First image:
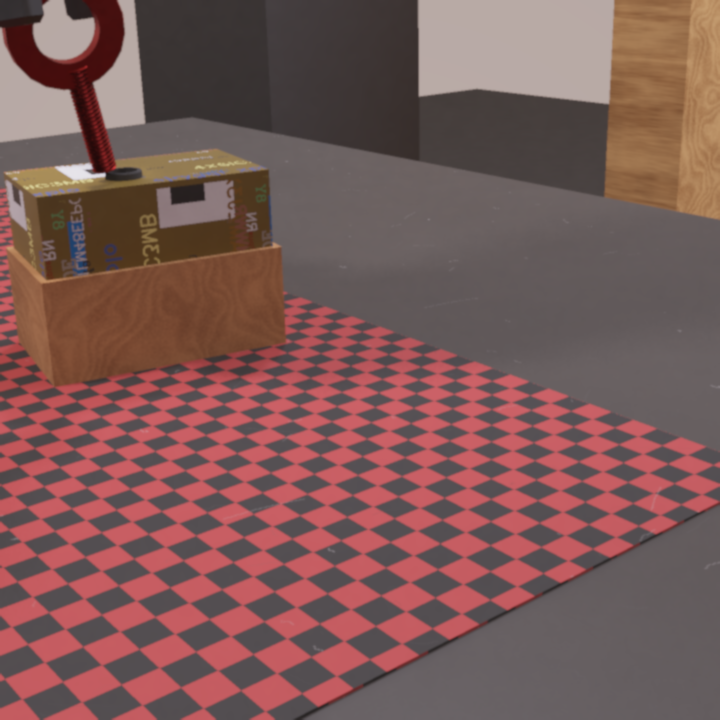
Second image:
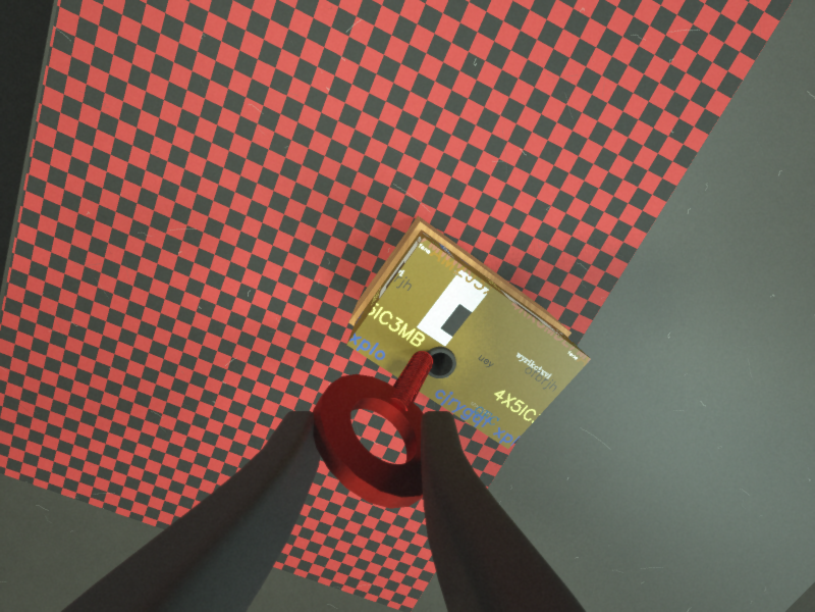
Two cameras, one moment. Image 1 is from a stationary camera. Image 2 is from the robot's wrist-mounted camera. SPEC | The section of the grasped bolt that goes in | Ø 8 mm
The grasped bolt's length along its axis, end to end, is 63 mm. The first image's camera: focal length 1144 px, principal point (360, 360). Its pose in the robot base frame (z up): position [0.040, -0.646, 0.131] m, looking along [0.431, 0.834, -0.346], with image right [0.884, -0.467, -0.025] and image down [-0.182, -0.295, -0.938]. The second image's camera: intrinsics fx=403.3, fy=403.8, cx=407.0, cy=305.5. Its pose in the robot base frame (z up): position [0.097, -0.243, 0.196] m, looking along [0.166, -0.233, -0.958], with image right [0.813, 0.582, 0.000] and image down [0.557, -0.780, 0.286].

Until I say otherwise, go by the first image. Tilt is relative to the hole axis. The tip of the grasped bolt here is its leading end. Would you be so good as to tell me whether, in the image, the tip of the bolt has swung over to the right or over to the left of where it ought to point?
It has swung 9° over to the right.
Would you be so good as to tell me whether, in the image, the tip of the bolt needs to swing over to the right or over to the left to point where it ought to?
It needs to swing 9° over to the left.
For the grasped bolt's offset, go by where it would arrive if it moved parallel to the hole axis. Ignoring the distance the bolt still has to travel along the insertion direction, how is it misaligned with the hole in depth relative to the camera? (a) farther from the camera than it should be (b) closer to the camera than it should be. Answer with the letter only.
b
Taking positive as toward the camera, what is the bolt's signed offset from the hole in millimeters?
+3.6 mm
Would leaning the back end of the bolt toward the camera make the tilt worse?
Yes
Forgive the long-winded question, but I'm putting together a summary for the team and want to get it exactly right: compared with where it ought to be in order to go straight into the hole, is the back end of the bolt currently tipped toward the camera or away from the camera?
Toward
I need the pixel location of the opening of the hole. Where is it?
(123, 170)
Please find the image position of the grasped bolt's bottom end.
(104, 168)
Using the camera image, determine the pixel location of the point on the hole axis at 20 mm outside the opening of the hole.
(117, 107)
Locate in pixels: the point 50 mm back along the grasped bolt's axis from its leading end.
(60, 13)
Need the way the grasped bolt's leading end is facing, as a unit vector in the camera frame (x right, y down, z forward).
[0.13, 0.81, 0.57]
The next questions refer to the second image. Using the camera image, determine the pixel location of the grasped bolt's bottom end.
(422, 360)
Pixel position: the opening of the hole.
(440, 364)
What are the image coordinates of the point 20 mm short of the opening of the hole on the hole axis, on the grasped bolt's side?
(444, 391)
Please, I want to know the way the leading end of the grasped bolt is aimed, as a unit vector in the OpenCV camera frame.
[0.27, -0.29, 0.92]
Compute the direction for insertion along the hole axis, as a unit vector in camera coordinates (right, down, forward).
[0.00, -0.29, 0.96]
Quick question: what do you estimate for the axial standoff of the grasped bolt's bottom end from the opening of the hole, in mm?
1.5 mm
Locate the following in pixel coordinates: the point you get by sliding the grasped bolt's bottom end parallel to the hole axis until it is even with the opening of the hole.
(422, 358)
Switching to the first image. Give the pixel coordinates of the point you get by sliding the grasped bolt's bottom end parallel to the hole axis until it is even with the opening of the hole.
(105, 173)
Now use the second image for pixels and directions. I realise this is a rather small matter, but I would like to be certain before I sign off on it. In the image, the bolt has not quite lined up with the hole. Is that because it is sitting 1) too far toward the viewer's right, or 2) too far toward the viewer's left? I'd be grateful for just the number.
2
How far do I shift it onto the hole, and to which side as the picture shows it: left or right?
6.0 mm to the right
